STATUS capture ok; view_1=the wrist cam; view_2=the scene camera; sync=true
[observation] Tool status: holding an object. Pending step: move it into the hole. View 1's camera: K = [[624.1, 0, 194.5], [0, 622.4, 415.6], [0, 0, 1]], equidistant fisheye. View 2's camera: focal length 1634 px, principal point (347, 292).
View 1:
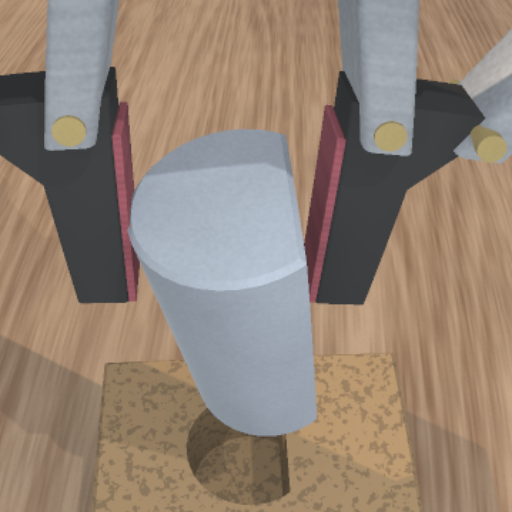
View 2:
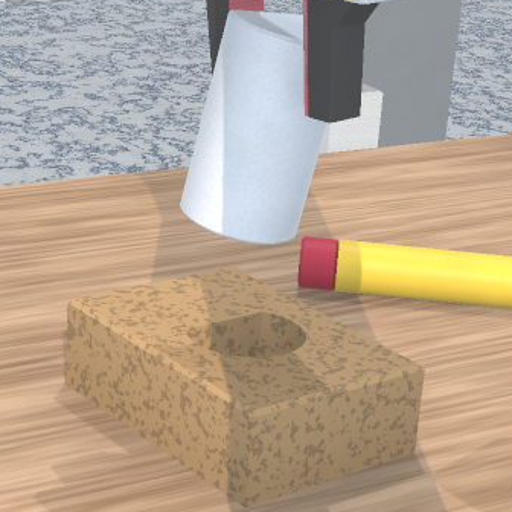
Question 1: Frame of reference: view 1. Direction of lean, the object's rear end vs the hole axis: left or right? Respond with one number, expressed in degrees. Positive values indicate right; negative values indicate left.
-6.7
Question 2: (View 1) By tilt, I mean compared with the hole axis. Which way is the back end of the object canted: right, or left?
It's canted left.
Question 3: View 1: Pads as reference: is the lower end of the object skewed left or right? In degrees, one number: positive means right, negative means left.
+11.4
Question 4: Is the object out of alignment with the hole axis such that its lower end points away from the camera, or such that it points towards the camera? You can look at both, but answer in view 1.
Away
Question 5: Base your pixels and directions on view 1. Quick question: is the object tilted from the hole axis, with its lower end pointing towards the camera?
No
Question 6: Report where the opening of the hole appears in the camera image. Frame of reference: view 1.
(249, 446)
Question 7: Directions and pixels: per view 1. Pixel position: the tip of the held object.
(269, 369)
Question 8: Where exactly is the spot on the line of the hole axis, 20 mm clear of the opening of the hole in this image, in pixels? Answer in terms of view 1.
(250, 408)
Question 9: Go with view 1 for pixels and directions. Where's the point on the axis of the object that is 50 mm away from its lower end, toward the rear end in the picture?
(239, 226)
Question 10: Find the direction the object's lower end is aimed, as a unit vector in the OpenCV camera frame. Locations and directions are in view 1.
[0.20, 0.39, 0.90]
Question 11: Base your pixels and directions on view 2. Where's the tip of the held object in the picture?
(237, 220)
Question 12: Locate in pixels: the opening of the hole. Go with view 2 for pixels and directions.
(246, 332)
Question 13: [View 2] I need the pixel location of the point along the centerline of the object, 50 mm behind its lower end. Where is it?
(283, 48)
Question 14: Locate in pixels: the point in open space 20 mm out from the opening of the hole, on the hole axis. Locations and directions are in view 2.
(251, 266)
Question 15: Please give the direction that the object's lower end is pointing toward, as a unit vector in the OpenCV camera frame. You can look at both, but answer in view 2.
[-0.27, 0.89, 0.36]
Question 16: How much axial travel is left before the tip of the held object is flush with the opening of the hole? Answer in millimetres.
33 mm
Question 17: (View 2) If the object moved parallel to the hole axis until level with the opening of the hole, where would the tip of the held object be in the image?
(229, 328)
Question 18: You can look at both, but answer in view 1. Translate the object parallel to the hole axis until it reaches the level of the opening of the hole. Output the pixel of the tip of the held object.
(265, 437)
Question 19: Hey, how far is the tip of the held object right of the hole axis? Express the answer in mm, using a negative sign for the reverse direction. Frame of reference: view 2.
-5
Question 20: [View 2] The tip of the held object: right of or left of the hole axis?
Left
